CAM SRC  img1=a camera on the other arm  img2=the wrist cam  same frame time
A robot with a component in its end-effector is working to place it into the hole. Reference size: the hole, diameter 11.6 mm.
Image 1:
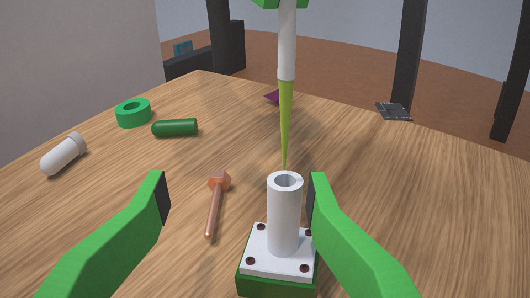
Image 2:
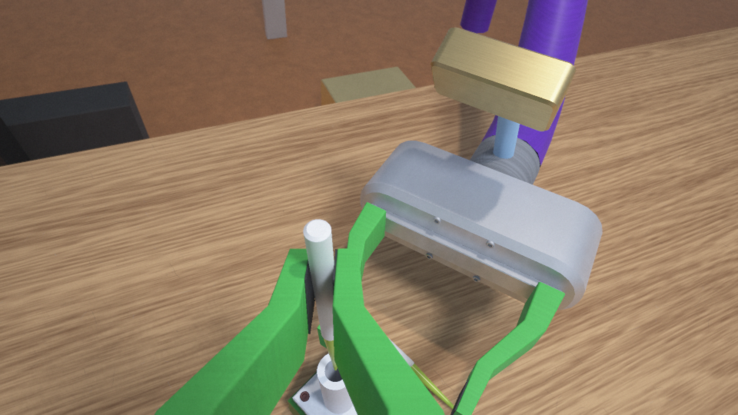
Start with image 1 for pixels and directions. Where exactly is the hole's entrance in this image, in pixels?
[285, 180]

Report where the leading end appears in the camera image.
[283, 169]

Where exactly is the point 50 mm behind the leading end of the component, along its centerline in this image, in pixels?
[286, 74]

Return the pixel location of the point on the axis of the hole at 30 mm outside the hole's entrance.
[286, 128]

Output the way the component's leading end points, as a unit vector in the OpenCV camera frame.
[0.00, 0.88, 0.47]

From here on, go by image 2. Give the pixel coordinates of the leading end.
[335, 369]

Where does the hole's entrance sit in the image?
[335, 370]

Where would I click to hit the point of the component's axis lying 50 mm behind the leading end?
[330, 330]

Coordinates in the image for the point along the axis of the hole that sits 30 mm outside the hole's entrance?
[333, 349]

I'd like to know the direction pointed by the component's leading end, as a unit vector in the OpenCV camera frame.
[-0.02, 0.62, 0.78]

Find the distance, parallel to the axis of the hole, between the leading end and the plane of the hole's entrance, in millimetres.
6 mm

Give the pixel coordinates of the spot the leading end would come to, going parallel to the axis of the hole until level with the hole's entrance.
[335, 372]

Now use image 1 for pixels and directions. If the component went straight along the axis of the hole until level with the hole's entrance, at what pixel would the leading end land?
[283, 179]

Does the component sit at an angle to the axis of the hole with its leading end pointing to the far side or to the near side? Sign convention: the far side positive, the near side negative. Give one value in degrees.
0

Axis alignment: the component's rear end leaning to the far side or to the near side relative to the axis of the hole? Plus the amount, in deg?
0°
